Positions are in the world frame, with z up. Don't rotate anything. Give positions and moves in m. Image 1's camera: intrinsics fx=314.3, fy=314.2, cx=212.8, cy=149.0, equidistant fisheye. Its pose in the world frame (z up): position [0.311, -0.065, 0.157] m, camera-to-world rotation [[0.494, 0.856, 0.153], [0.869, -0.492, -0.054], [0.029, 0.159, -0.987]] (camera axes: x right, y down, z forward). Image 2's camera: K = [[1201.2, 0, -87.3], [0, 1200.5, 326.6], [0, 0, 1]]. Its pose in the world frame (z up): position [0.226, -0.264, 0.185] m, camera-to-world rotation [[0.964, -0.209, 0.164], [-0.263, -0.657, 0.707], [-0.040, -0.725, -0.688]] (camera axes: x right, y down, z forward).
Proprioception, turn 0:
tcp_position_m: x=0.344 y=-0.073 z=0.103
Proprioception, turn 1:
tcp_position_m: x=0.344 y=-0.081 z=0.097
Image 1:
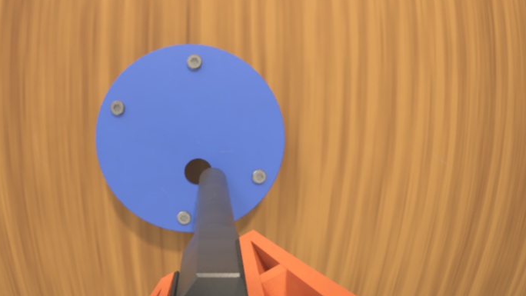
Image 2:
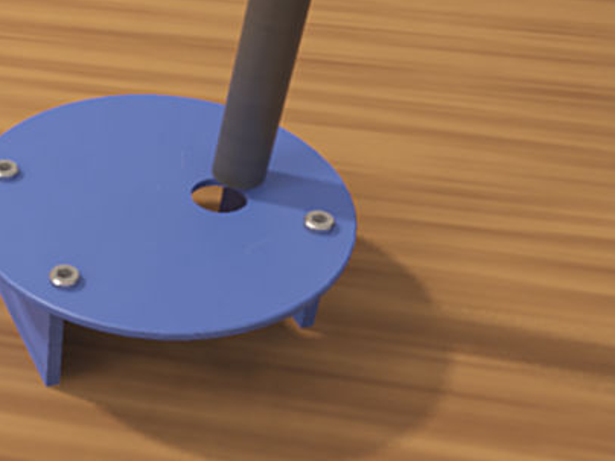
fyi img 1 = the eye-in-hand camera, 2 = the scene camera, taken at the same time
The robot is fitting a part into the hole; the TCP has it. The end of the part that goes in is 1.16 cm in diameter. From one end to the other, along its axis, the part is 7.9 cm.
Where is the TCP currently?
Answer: x=0.344 y=-0.081 z=0.097
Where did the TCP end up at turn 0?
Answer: x=0.344 y=-0.073 z=0.103
